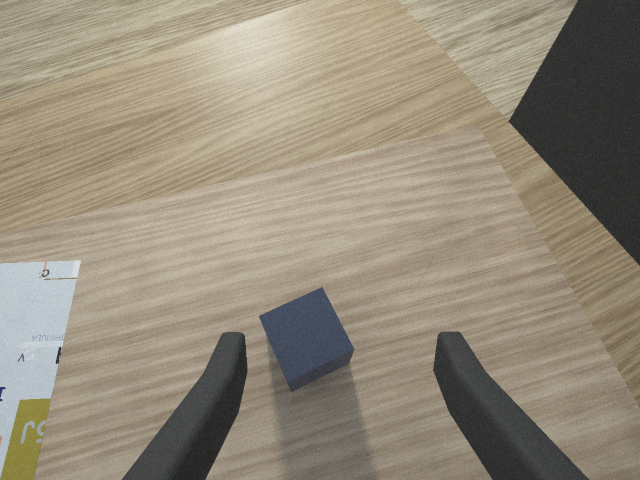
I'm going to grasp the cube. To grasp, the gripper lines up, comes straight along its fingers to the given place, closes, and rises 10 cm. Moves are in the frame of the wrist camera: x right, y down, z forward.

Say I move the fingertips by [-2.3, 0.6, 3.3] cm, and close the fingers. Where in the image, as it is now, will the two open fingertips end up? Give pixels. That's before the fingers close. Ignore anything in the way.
[210, 348] and [369, 347]

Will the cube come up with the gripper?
Yes

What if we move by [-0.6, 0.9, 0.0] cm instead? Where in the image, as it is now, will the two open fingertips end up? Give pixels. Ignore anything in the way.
[232, 377] and [421, 376]

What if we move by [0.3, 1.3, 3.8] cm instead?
[265, 360] and [420, 359]

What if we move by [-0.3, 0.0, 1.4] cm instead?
[246, 345] and [420, 344]

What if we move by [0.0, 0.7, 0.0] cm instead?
[246, 372] and [435, 371]

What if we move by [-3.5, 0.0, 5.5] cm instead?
[197, 326] and [341, 326]

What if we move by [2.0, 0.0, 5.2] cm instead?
[301, 327] and [446, 327]

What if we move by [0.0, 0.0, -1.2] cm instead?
[241, 361] and [443, 361]

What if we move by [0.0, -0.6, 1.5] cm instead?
[251, 330] and [425, 329]
